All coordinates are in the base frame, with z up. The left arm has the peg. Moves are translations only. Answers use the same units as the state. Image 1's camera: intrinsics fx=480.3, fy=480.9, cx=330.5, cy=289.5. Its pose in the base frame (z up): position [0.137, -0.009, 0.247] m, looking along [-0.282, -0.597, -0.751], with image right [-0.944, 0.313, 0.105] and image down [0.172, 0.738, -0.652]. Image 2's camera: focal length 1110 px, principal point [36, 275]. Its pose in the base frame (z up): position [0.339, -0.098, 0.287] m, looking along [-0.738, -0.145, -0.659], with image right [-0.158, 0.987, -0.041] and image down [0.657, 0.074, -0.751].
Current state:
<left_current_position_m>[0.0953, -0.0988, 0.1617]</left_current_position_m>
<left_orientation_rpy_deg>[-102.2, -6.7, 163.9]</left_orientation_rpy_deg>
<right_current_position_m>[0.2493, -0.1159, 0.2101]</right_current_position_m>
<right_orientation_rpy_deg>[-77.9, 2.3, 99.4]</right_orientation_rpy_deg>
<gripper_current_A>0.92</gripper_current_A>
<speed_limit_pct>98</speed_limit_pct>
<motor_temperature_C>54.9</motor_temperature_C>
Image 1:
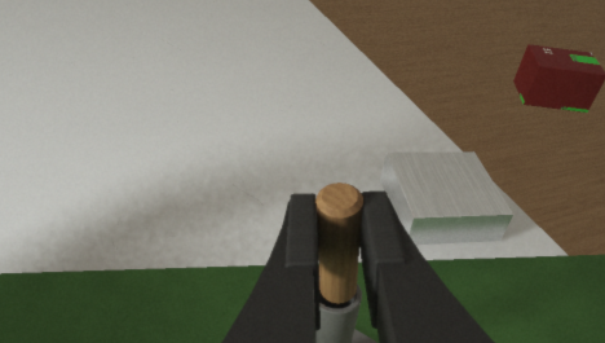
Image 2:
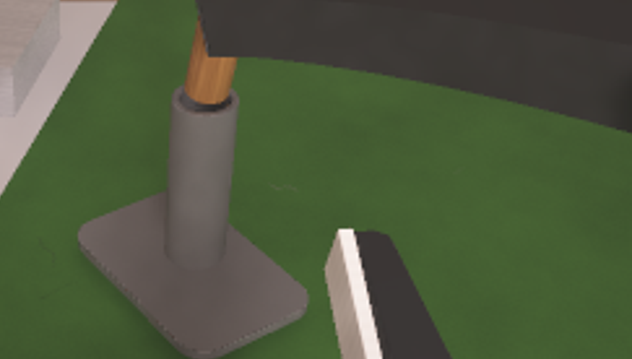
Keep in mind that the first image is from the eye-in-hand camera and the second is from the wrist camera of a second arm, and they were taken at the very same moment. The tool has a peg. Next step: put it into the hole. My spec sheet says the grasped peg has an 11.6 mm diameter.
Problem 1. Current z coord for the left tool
0.1617 m
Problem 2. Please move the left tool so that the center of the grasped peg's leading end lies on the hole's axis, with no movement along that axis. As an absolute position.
[0.0960, -0.0989, 0.1617]
